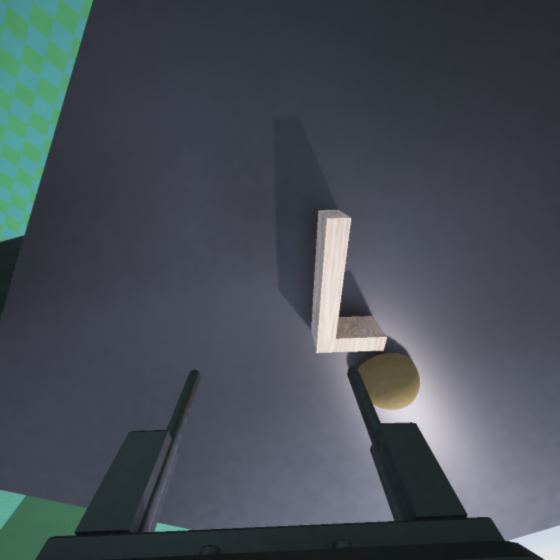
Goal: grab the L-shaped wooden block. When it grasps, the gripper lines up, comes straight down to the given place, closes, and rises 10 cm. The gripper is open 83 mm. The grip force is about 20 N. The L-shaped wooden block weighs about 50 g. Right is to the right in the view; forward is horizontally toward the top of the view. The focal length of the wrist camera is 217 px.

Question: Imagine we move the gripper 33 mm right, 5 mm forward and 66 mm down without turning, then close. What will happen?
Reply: It's held firmly, and lifts cleanly.

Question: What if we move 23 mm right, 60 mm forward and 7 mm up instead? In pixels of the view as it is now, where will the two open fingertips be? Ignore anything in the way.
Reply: (228, 285) and (426, 282)

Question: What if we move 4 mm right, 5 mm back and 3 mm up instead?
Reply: (207, 385) and (353, 381)

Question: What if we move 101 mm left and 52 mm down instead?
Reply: (86, 320) and (197, 318)

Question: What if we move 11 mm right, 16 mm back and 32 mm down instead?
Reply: (232, 351) and (345, 348)

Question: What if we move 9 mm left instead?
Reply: (184, 374) and (331, 370)

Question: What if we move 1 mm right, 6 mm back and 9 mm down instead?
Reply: (207, 369) and (342, 366)

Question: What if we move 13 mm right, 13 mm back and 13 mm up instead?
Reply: (221, 410) and (373, 405)

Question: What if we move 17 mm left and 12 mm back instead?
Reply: (175, 388) and (316, 385)
